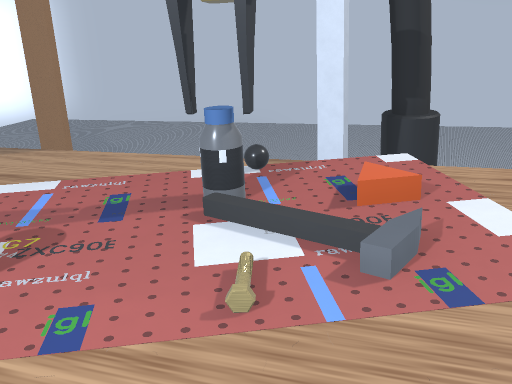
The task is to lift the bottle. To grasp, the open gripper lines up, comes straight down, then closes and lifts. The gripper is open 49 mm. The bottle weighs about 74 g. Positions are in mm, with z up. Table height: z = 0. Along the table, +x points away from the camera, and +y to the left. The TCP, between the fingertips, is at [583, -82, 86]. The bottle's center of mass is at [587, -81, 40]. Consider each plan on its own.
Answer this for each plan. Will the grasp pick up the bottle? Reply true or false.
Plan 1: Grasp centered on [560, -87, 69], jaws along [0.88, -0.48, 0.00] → false
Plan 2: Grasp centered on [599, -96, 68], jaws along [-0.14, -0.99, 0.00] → false
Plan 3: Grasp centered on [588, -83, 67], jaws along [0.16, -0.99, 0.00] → true
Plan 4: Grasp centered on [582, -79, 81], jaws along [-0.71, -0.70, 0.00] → true
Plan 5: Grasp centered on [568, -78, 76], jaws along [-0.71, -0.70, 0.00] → false
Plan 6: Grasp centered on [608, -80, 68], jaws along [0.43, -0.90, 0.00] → false
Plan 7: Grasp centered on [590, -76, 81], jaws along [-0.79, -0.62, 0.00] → true
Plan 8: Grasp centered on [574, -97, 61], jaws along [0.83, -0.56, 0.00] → false
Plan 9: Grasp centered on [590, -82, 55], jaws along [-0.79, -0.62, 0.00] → true
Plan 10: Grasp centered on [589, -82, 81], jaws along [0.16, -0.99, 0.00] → true
